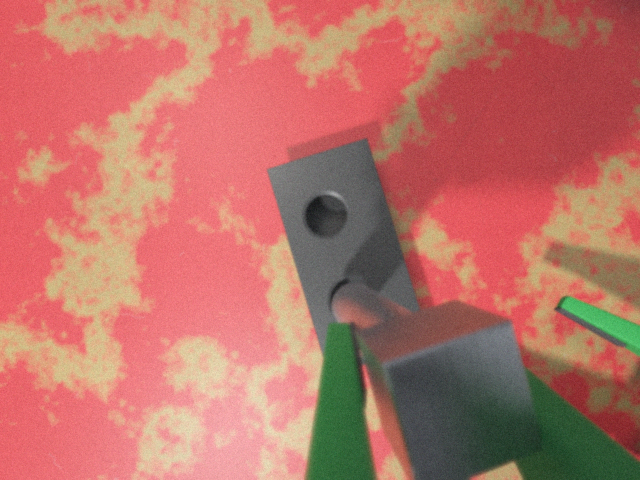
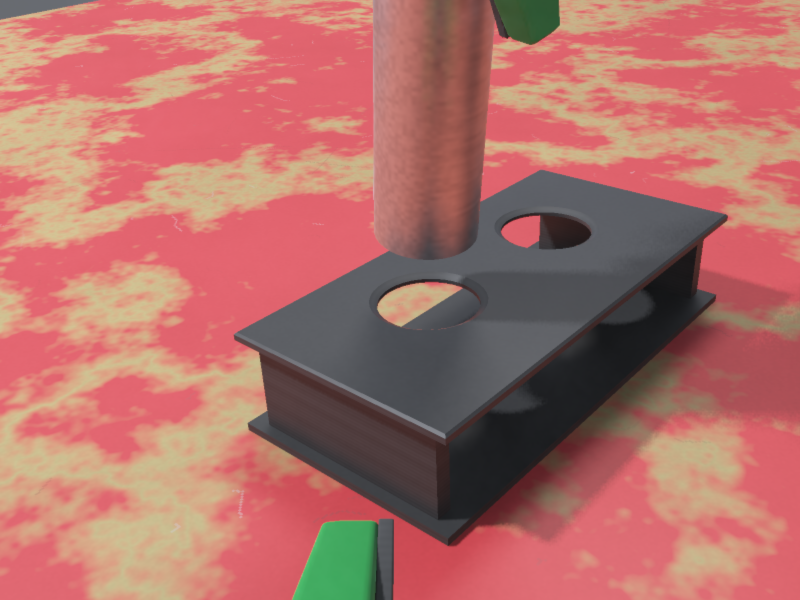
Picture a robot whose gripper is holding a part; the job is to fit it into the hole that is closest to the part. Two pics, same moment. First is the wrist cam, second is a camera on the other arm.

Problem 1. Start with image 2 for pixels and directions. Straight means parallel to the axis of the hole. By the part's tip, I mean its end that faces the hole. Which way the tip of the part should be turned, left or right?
It should be turned to the right.
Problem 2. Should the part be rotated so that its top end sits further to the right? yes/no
no
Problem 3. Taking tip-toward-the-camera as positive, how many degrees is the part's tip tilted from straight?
-8.3 degrees
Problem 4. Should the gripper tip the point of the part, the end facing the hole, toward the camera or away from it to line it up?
Toward the camera
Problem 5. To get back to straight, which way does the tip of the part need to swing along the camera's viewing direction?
Toward the camera
